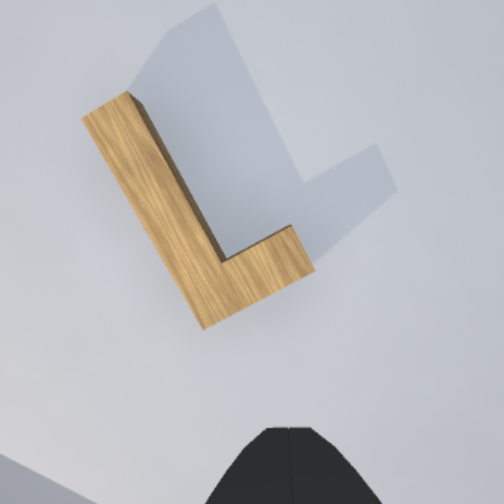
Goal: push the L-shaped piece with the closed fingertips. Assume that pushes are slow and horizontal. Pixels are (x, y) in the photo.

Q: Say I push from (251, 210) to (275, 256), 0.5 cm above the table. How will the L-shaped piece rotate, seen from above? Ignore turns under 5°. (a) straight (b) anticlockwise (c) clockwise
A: c
